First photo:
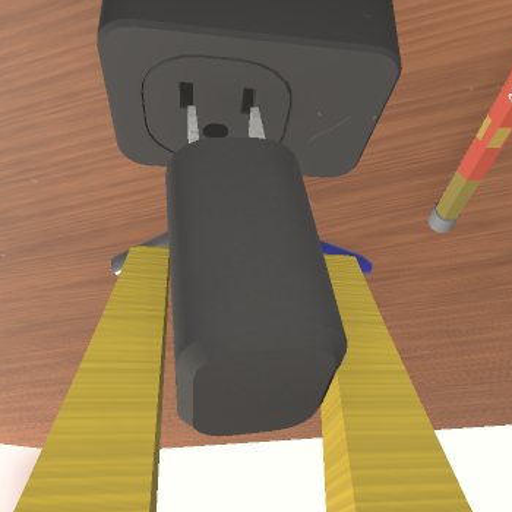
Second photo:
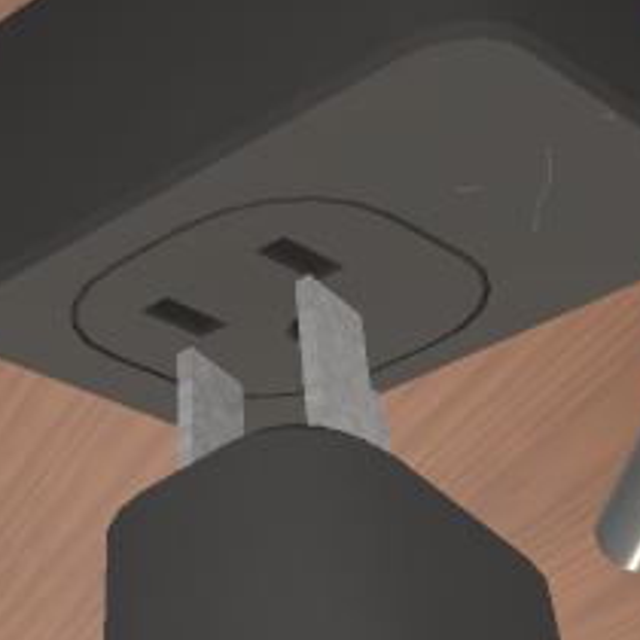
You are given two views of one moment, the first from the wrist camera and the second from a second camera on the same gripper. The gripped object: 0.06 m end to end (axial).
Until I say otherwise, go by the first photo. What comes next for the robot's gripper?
Swing the gripped object's tail end 6° to the left and 15° further from the camera, pivoting on its tip. Move the gripped object 0.0009 m to the left and 0.0013 m nearer to the camera. Then push it straight in.
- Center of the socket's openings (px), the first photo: (217, 115)
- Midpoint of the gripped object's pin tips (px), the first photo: (221, 139)
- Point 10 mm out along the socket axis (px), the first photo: (216, 154)
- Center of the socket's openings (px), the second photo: (280, 307)
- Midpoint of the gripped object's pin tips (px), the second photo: (308, 363)
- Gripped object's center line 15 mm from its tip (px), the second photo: (322, 518)
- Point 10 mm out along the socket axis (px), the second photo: (299, 419)
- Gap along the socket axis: 0.0052 m
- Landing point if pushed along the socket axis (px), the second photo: (298, 307)
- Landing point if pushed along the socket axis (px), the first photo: (221, 119)
